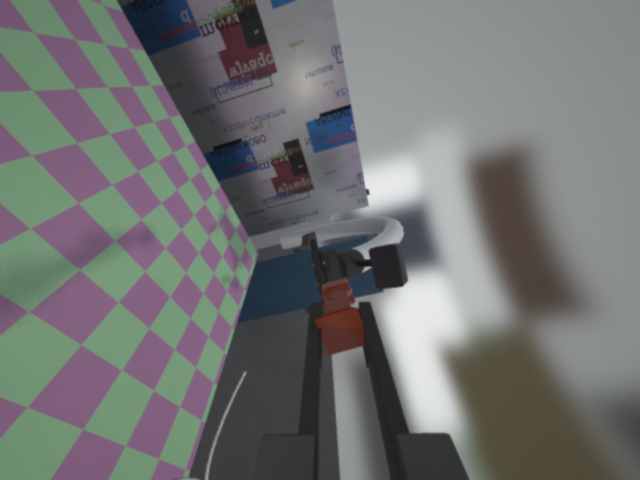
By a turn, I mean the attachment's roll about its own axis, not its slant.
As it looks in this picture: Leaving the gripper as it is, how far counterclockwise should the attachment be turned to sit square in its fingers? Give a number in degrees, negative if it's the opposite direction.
-17
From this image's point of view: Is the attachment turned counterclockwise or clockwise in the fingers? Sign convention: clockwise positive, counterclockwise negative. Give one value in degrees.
-17
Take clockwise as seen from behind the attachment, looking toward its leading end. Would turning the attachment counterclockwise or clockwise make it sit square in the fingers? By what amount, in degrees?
clockwise, 17°
